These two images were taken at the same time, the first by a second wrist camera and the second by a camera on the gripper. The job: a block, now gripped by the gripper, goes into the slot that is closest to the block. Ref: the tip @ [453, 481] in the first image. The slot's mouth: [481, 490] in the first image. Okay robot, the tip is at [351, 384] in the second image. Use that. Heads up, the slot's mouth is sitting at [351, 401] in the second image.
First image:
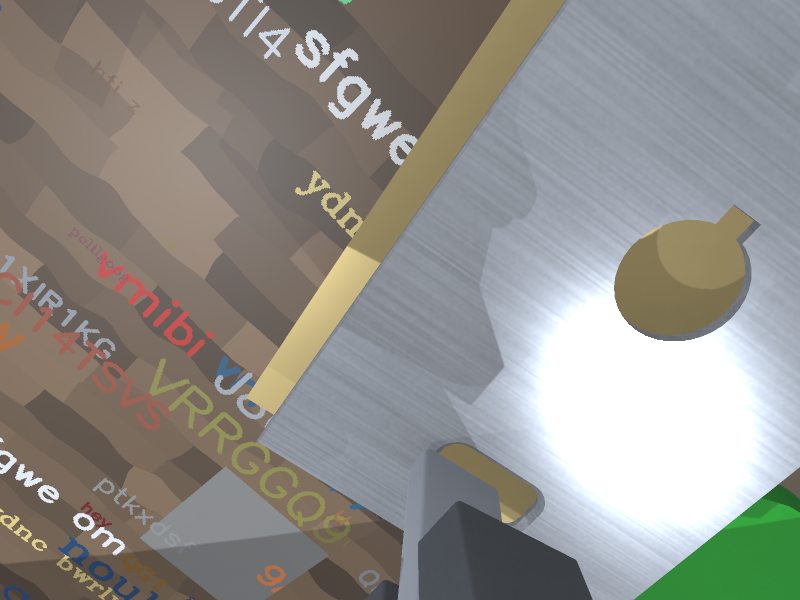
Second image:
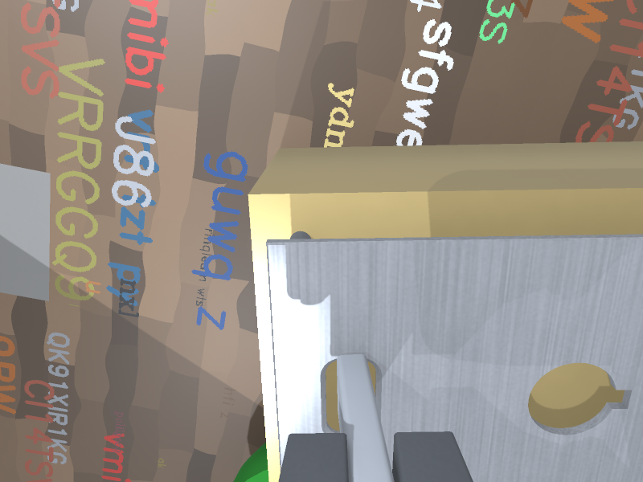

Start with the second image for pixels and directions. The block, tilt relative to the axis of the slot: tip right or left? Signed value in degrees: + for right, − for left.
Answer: -3

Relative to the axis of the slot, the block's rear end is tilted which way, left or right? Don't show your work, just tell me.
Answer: right

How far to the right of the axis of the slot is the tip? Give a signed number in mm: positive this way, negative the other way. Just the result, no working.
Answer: 0

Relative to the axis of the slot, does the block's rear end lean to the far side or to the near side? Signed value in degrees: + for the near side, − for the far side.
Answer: -1

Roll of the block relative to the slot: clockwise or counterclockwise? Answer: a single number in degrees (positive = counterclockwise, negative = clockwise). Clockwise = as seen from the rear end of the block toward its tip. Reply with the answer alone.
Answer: 1

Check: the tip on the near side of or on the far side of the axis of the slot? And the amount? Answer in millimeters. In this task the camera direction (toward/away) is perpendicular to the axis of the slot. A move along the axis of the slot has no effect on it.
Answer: near side, 6 mm

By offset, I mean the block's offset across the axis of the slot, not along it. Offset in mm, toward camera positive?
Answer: 6 mm
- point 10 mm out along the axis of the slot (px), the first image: [482, 534]
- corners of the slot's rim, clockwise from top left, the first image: [453, 440], [546, 500], [507, 538], [416, 481]
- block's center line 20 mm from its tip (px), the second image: [363, 459]
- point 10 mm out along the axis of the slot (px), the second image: [353, 434]
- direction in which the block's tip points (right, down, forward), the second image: [-0.04, -0.34, 0.94]
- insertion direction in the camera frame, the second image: [0.02, -0.33, 0.94]
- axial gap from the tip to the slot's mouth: 2 mm
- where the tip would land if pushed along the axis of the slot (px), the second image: [351, 378]
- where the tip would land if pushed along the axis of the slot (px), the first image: [454, 473]
